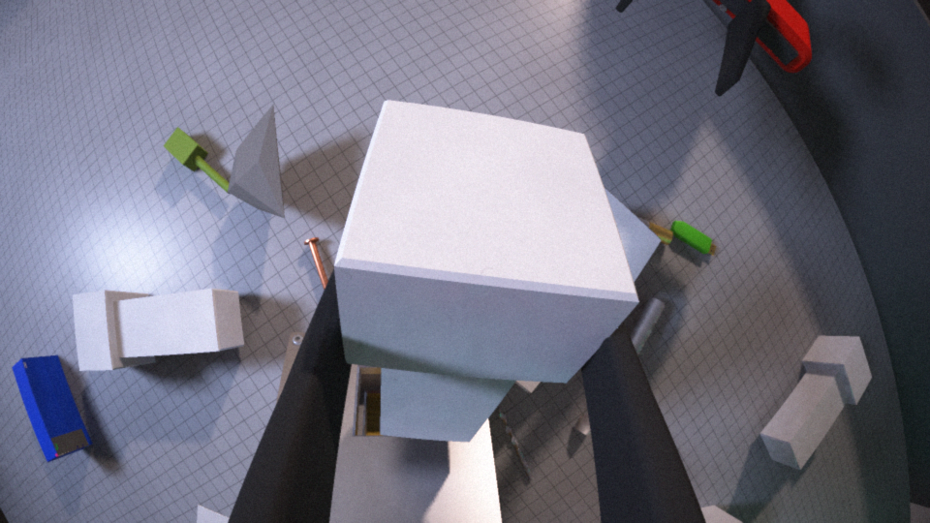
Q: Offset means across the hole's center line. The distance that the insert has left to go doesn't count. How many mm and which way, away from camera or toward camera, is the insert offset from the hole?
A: 13.9 mm toward the camera.
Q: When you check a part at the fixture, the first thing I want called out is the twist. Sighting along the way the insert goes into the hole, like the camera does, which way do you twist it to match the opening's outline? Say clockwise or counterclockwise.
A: counterclockwise
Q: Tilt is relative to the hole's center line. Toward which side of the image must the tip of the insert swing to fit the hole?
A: Right
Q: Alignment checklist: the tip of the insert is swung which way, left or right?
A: left
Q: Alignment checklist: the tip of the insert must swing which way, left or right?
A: right
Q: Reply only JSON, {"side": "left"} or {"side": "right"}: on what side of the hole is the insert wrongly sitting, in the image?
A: {"side": "right"}
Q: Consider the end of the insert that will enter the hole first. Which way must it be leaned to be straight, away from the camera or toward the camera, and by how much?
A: Toward the camera, 9°
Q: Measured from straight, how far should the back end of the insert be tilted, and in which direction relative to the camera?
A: 9°, away from the camera
